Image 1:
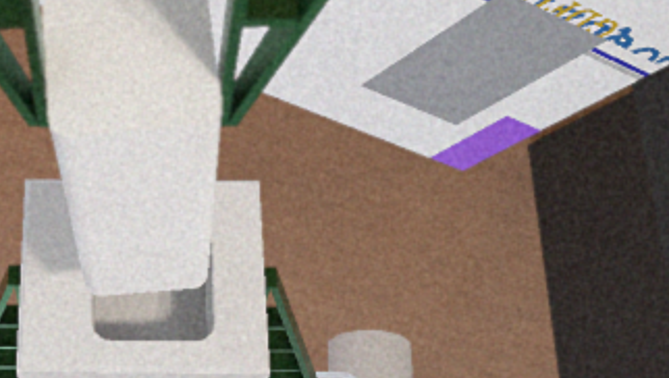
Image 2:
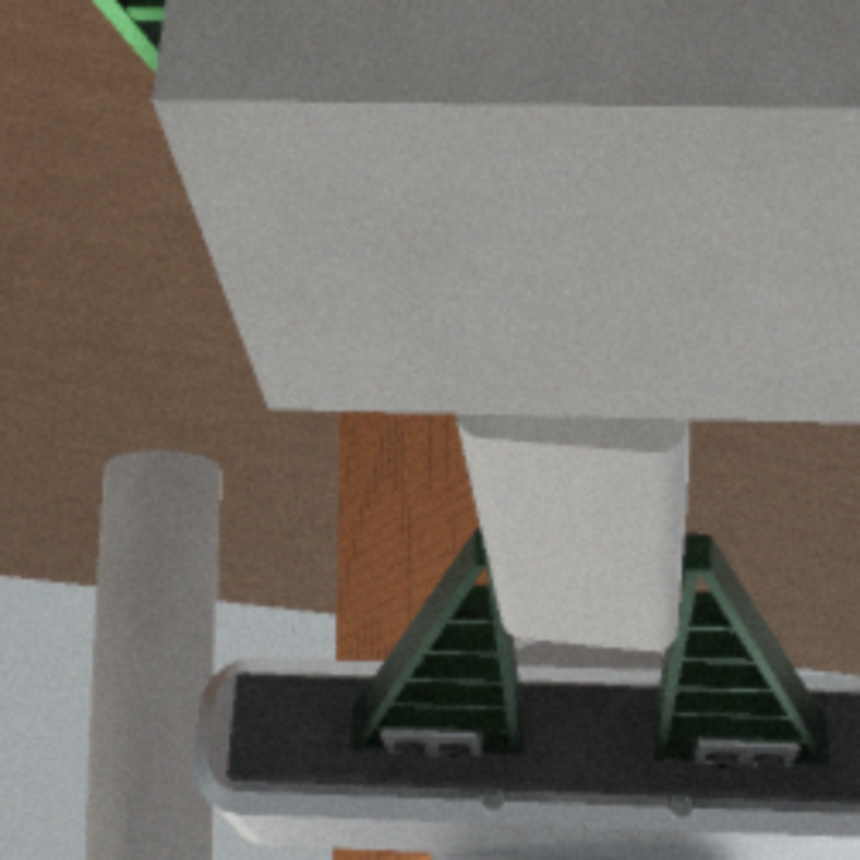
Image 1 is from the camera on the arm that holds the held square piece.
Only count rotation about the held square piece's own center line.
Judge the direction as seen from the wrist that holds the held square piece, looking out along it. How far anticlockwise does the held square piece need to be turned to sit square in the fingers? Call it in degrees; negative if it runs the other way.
-5

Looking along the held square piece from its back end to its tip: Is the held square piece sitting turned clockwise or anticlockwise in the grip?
anticlockwise

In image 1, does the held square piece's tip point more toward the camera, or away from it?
away

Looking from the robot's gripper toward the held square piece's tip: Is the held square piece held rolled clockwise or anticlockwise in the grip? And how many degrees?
anticlockwise, 5°
